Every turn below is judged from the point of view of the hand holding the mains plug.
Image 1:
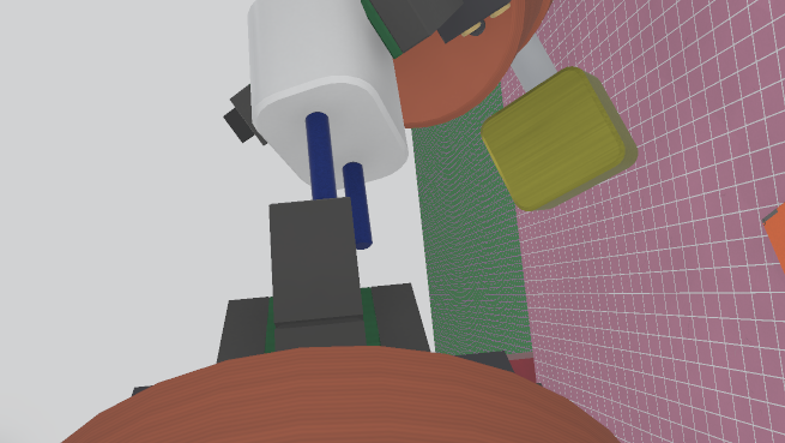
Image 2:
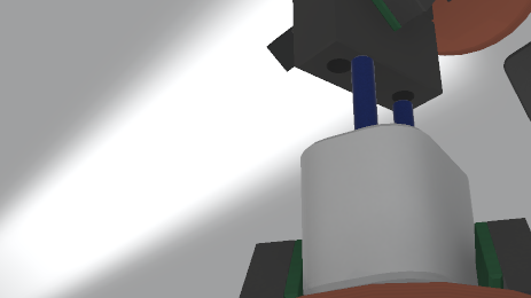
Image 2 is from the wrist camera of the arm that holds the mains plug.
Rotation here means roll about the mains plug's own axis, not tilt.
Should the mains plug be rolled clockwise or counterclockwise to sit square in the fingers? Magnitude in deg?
Clockwise, 21 degrees
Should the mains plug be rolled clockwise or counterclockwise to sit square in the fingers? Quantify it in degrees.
Clockwise, 21 degrees
